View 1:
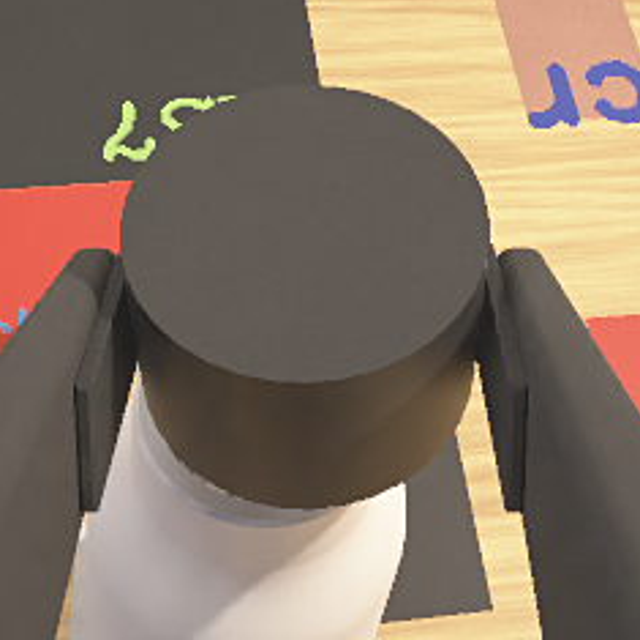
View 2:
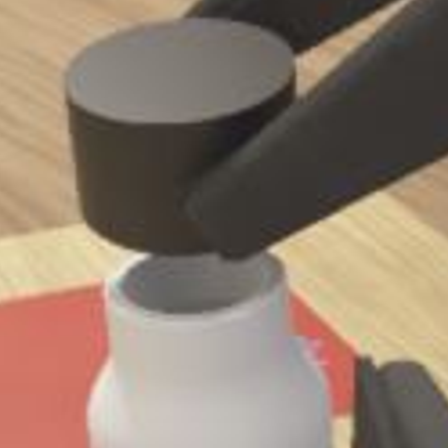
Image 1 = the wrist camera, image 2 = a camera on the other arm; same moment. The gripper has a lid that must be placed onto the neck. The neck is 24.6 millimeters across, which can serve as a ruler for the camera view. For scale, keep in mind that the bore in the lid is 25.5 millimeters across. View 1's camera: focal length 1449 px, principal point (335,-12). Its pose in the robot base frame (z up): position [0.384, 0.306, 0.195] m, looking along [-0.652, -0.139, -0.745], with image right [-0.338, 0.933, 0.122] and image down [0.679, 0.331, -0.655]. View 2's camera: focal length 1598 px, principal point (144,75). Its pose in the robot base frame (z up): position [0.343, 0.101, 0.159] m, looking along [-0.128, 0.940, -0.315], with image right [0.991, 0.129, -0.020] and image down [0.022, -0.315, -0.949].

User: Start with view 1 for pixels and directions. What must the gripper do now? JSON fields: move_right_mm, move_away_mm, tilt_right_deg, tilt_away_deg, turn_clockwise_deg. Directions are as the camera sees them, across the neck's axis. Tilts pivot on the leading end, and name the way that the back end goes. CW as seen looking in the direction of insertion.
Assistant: {"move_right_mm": -3.3, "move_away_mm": 0.8, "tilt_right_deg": 7, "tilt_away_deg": 0, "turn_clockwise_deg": 0}
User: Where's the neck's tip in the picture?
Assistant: (263,401)
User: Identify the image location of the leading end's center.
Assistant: (308,354)
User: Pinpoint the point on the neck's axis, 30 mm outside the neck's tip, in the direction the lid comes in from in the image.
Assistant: (295,203)
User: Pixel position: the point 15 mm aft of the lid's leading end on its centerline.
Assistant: (305,250)
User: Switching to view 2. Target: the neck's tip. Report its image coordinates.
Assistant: (194,277)
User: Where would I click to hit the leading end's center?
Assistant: (190,196)
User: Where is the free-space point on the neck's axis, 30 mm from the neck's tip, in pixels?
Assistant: (171,66)
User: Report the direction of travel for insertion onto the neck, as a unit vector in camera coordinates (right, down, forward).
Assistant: [0.11, 0.94, 0.34]
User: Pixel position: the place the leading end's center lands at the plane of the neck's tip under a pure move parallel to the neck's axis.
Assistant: (198,266)
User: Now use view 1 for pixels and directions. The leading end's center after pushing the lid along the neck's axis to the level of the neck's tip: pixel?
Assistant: (296,415)
